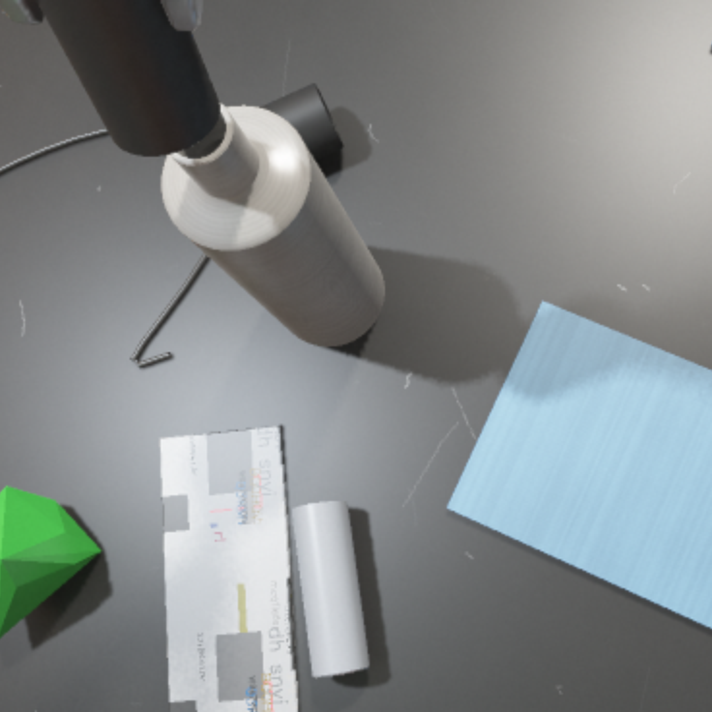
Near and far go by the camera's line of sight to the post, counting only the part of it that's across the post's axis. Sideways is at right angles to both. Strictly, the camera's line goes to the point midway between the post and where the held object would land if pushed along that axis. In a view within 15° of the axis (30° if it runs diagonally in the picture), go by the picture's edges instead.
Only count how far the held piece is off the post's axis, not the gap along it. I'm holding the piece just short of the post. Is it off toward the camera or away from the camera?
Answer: It's off toward the camera.
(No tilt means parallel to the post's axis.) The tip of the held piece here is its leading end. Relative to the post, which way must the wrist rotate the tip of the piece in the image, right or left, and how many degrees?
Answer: Right, 14 degrees
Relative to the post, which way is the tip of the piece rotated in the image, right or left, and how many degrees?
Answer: Left, 14 degrees
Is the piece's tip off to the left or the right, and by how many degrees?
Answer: The left, 14°
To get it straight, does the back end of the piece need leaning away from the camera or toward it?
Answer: Toward the camera
